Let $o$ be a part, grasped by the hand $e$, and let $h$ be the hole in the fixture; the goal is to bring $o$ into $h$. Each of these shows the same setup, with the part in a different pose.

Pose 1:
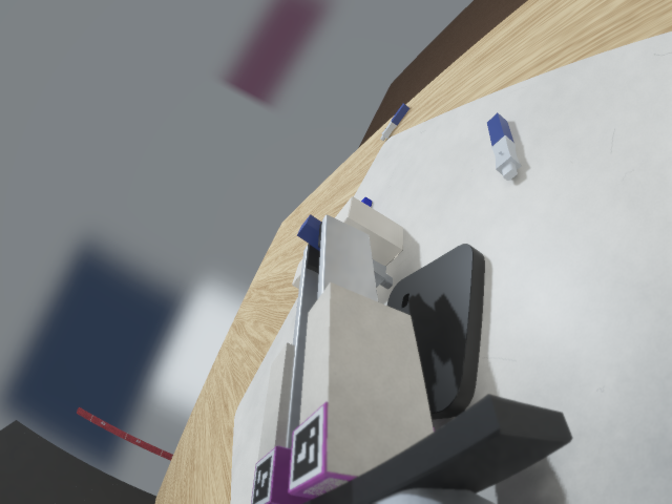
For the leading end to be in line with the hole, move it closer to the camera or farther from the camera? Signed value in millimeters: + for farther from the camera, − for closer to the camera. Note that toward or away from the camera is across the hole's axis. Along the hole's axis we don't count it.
-3
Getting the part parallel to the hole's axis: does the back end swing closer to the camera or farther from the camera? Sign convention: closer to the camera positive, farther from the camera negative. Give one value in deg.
2
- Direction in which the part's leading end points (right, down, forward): [0.81, 0.55, 0.22]
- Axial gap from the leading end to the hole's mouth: 10 mm

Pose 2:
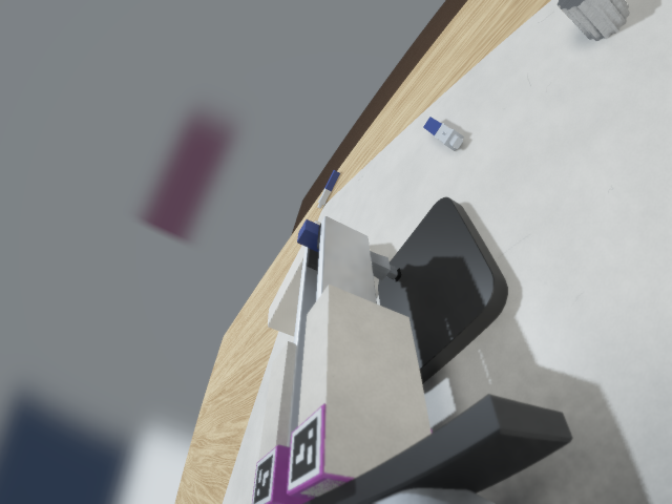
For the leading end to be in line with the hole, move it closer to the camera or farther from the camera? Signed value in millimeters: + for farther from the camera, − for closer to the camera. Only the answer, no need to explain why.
0
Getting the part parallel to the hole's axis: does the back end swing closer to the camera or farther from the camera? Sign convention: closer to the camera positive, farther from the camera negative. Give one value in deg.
0
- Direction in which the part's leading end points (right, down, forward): [0.87, 0.40, 0.28]
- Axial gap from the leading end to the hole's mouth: 2 mm

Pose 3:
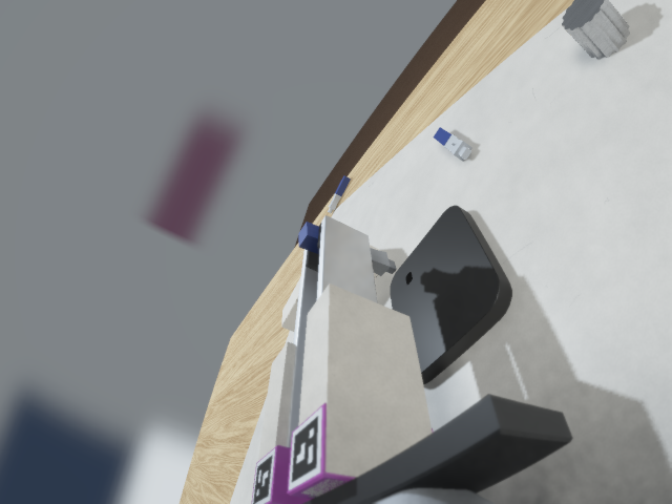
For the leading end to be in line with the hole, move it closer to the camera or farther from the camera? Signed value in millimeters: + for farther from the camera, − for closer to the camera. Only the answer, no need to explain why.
3
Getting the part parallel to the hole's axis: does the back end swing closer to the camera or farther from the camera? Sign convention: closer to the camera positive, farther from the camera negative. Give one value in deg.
-9
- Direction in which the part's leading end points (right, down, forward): [0.86, 0.31, 0.41]
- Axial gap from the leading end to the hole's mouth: 12 mm

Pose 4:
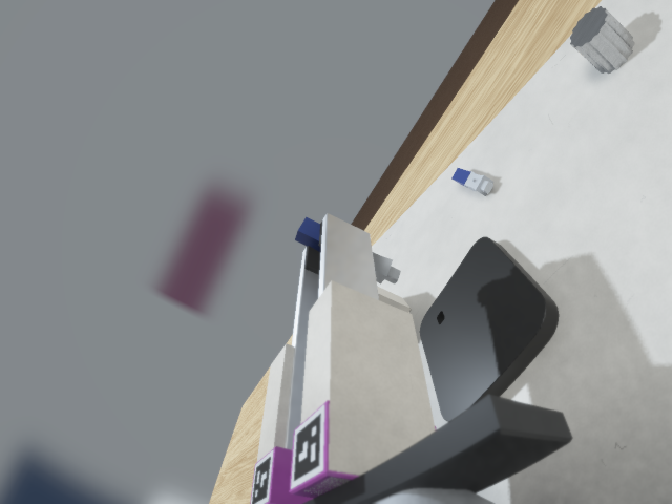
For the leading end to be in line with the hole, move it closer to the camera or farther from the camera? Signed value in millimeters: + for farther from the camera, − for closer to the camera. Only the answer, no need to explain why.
-1
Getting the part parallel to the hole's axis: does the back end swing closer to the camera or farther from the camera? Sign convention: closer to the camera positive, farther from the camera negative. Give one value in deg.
9
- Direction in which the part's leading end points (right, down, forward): [0.89, 0.45, 0.00]
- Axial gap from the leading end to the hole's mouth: 29 mm
